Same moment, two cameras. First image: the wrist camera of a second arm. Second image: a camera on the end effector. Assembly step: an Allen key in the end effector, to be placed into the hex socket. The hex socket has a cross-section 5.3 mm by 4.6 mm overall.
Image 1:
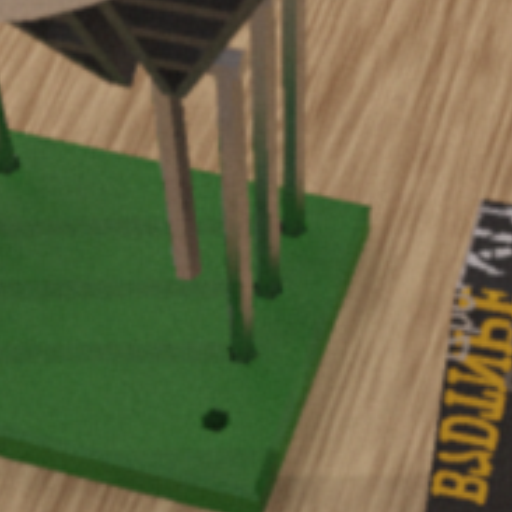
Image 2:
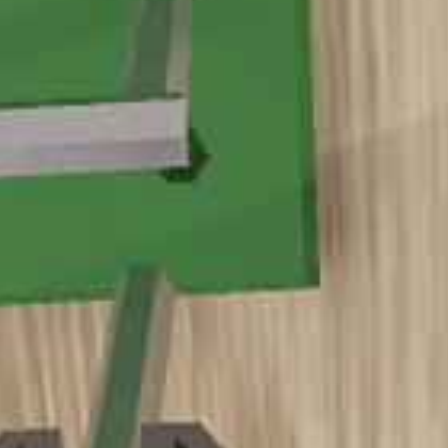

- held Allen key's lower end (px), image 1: x=188, y=270
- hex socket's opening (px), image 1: x=215, y=419
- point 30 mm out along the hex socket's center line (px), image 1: x=206, y=304
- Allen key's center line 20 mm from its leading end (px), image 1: x=176, y=172
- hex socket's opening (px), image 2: x=178, y=157
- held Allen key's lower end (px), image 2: x=146, y=290
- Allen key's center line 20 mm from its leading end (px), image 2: x=131, y=376
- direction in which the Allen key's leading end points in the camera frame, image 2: [0.02, -0.41, 0.91]
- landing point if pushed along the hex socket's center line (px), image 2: x=157, y=173
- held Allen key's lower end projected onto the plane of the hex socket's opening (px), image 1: x=202, y=422
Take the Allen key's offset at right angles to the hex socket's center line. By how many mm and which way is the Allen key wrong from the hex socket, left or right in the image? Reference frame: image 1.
2.3 mm left
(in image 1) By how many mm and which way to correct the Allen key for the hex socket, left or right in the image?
2.3 mm right
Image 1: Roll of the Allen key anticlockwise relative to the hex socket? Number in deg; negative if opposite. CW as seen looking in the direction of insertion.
0
